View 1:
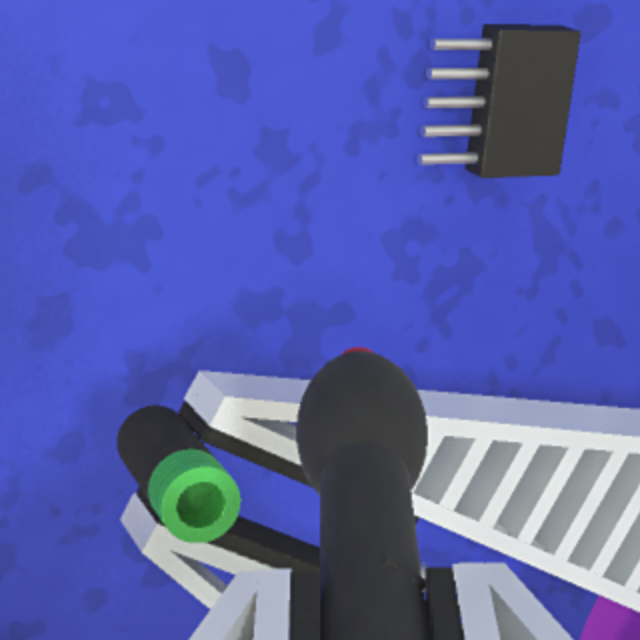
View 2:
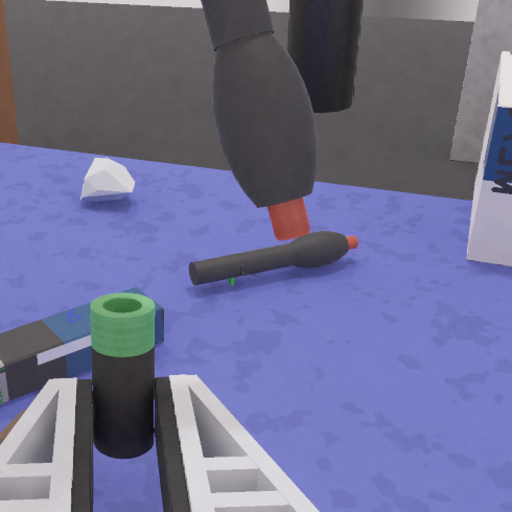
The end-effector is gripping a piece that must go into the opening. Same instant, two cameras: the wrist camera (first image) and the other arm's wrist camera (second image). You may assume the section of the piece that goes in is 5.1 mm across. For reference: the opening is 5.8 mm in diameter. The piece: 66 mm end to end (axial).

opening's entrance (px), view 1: (201, 505)
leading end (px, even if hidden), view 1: (357, 366)
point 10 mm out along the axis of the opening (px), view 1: (225, 538)
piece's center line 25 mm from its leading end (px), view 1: (364, 470)
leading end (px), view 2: (293, 236)
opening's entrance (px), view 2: (122, 304)
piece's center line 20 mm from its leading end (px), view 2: (257, 96)
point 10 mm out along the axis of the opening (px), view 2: (121, 240)
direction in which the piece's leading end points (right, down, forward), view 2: [0.27, 0.95, 0.13]
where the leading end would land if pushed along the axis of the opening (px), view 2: (288, 311)
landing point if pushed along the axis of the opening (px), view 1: (322, 338)
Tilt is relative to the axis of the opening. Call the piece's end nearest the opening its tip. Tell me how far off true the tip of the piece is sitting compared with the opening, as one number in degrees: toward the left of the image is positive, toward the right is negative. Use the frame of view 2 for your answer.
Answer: -16.7°
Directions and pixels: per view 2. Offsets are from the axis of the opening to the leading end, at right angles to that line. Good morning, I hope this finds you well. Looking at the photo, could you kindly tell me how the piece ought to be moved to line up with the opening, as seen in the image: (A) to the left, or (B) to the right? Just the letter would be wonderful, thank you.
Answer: A
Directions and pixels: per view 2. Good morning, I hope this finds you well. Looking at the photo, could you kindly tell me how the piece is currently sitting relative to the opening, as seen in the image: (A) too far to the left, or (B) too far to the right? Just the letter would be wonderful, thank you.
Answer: B
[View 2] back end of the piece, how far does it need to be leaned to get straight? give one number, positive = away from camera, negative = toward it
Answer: -12.1°
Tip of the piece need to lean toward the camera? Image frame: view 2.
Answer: No
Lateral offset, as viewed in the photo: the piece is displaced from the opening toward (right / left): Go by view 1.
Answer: Right
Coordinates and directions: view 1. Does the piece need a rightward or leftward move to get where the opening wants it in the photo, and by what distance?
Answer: Leftward, 15.5 mm
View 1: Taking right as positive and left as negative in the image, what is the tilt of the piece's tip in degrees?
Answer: 19.7°
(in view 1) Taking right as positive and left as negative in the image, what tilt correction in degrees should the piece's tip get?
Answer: -19.7°
